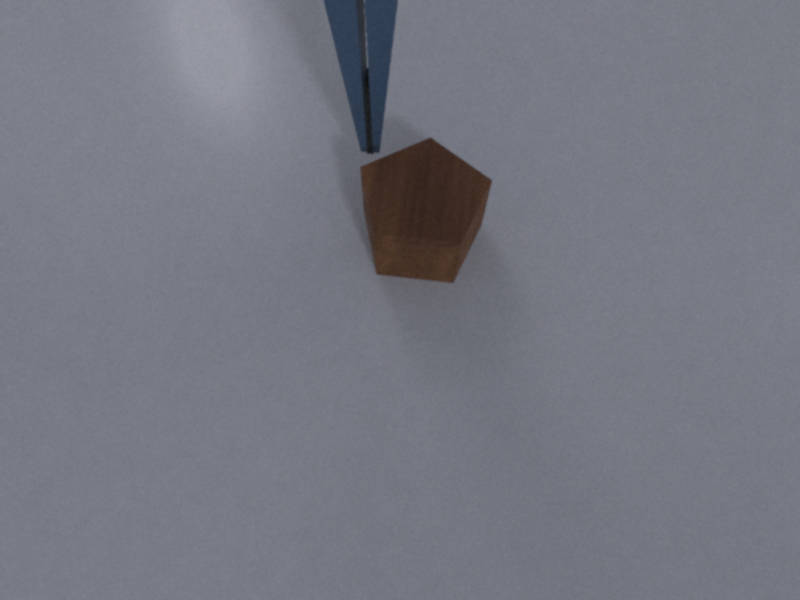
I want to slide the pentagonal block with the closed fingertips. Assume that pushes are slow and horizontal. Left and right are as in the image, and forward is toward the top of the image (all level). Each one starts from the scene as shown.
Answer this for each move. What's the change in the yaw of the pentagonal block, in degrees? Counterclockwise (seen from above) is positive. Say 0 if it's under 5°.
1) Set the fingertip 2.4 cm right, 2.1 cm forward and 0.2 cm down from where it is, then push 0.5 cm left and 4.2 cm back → 0
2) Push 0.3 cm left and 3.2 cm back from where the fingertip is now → 35
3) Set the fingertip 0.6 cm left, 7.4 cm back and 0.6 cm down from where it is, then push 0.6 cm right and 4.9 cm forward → -44
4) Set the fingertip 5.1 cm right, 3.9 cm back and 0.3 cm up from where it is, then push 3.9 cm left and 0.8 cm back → -40
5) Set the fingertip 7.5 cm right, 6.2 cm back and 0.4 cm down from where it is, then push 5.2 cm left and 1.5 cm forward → -18
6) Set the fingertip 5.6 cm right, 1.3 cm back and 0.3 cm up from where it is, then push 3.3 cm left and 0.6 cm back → 17
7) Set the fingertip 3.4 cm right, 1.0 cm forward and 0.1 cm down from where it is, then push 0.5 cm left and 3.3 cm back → -14
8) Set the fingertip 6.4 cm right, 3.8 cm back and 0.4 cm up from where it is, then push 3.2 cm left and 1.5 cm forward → 19
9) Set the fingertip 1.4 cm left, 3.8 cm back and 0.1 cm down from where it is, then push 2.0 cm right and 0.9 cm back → 21
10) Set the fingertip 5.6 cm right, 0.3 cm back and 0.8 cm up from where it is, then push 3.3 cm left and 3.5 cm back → -40
